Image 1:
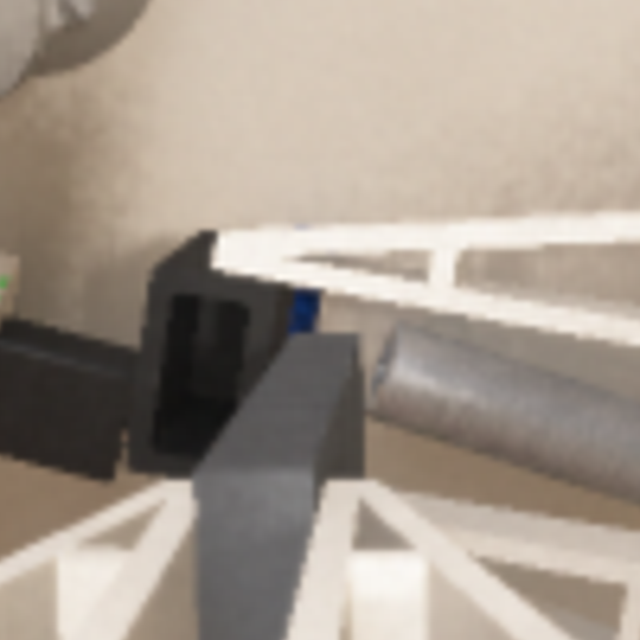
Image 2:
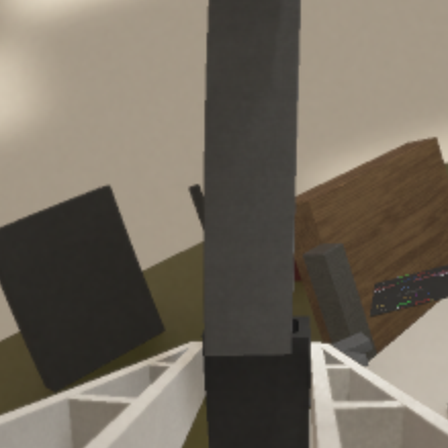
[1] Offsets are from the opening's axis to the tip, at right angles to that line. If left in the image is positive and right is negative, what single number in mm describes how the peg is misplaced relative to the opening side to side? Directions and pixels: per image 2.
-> +2.8 mm

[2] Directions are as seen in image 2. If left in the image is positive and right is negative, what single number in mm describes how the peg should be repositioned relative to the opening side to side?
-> -2.8 mm

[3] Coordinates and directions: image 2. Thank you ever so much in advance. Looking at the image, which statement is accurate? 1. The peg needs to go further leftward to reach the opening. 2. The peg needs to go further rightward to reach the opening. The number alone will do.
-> 2

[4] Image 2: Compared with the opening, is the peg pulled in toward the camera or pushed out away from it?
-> Pulled in

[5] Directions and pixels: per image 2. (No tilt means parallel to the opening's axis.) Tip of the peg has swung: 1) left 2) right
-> 1

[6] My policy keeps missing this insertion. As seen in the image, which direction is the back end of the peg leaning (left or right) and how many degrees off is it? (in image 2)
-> Right, 2 degrees

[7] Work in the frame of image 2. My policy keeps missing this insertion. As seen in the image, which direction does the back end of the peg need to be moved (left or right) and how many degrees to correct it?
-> Left, 2 degrees

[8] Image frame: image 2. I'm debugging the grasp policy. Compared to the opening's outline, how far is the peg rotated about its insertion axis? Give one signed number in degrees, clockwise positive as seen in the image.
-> -9°
